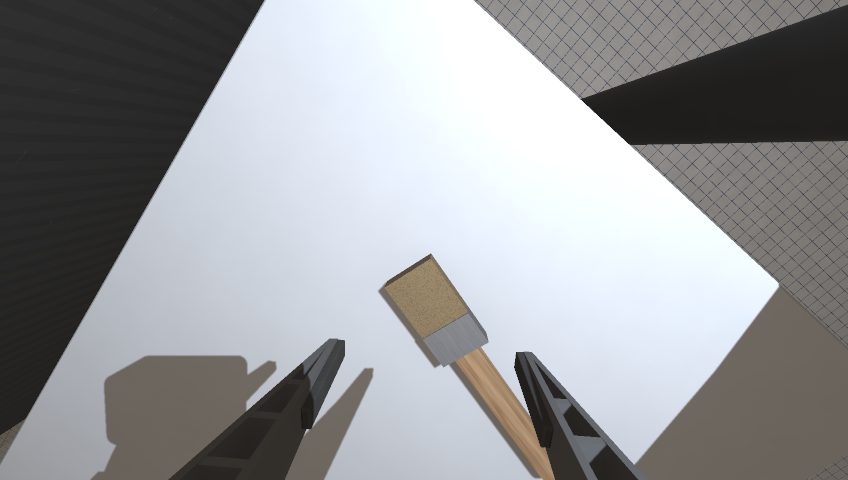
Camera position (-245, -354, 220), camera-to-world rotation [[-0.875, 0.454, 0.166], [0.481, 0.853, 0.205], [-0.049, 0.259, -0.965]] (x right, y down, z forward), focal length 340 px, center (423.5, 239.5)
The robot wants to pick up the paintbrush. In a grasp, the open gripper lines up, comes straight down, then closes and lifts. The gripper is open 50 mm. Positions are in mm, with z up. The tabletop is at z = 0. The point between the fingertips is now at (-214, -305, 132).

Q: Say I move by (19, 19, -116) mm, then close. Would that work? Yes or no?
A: No

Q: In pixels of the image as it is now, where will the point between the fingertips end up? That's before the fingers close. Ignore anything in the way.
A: (422, 283)

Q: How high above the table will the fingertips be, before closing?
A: 16 mm
